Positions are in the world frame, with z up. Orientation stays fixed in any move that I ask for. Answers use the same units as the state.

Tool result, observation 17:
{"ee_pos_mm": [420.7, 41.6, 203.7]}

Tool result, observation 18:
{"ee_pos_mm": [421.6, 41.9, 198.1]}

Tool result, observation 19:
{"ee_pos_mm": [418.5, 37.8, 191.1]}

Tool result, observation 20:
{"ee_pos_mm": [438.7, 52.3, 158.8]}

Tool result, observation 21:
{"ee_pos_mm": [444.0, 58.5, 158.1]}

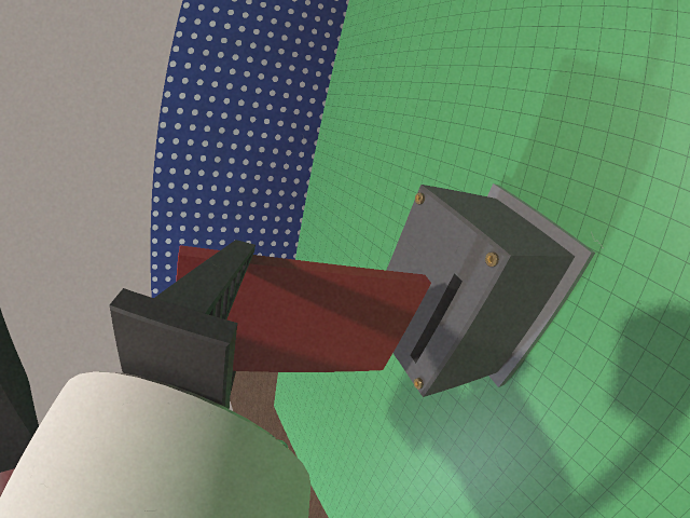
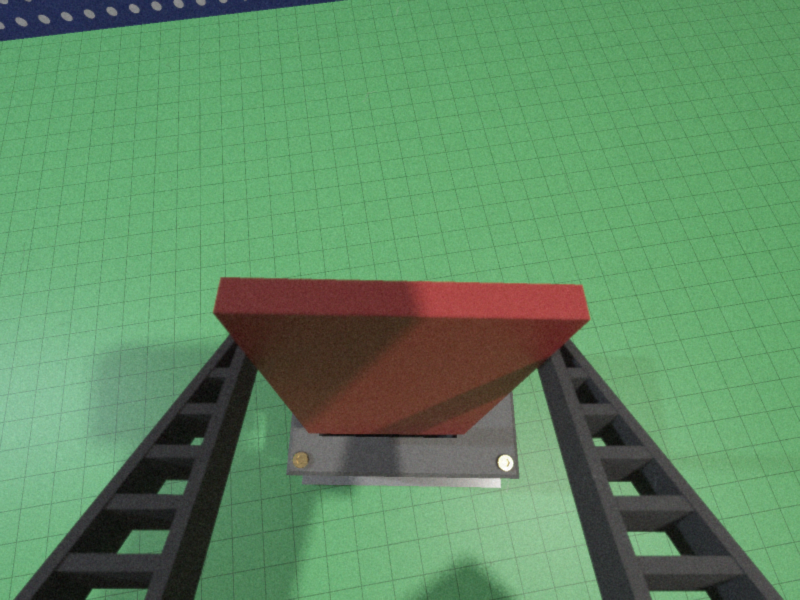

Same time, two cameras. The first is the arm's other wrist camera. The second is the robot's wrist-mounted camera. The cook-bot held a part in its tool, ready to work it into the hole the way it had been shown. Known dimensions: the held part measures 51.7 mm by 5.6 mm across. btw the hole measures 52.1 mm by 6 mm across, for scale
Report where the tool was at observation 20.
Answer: [438.7, 52.3, 158.8]
